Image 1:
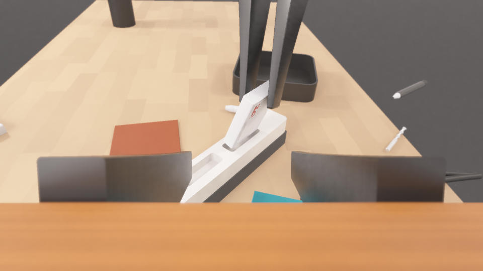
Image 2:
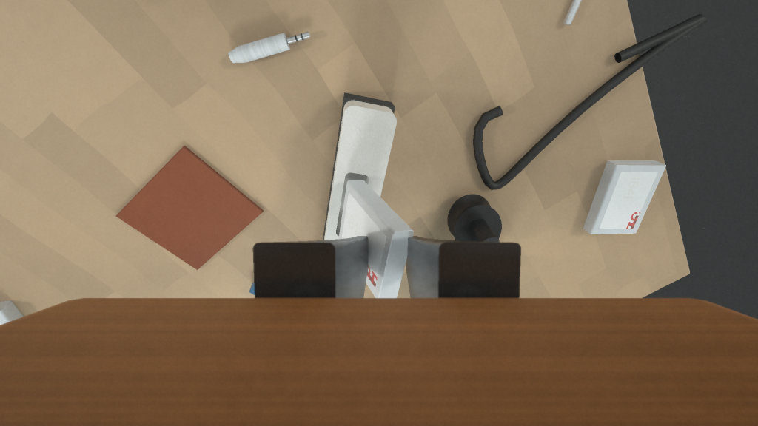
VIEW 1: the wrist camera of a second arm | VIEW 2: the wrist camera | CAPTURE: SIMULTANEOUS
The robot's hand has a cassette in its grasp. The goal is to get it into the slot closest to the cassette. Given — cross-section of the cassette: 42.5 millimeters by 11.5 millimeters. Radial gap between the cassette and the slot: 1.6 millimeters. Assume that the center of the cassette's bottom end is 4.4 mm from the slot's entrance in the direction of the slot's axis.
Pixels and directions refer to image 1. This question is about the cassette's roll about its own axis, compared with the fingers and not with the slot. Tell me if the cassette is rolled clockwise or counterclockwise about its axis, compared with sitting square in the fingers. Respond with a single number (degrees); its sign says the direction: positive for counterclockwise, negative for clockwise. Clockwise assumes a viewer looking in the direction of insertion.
-12
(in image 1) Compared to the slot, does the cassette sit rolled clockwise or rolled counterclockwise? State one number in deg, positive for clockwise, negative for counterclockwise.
-1
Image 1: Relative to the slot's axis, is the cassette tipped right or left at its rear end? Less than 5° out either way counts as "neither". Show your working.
Leading end at (240, 134)
50 mm back along its center line: (259, 99)
If it were straight, that would be at (243, 89)
The difference has a component of 16.1 px right
At about 1.16 px/mm, that's 16.1 / 1.16 = 13.9 mm
Its rear end leans asin(13.9 / 50) = 16° that way, so its leading end points left
Answer: Right
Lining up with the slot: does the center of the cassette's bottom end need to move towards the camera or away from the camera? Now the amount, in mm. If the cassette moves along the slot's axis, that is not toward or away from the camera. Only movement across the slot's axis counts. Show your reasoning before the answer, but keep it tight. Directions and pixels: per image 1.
Image 1: leading end at (240, 134), slot at (241, 137)
Image 2: leading end at (351, 211), slot at (351, 206)
Let g be the gap along the axis, d the offset away from image 1's camera, and s the offset to the right in image 1
s ≈ -0.9 mm
In image 1 it looks 3.2 mm out along the axis: 0.78 g + 0.63 d = 3.2
In image 2 it looks 2.6 mm out along the axis: 0.45 g - 0.81 d - 0.38 s = 2.6
Solving: g = 4.4 mm, d = -0.4 mm
Answer: 0.4 mm away
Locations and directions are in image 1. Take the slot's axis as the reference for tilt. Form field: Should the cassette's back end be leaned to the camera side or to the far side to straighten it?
The back end should be leaned 12° to the far side.
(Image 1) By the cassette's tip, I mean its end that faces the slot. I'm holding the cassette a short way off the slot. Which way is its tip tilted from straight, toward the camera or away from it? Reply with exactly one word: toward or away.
away
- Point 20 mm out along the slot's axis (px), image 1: (242, 121)
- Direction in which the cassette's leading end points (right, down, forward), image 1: [-0.31, 0.60, 0.73]
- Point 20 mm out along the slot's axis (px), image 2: (352, 222)
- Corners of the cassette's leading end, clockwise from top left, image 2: (347, 179), (364, 179), (354, 239), (338, 240)
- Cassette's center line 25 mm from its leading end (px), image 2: (366, 231)
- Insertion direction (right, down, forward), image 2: [-0.11, -0.47, 0.87]
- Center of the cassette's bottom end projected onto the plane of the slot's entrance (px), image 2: (350, 207)
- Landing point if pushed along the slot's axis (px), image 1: (240, 138)
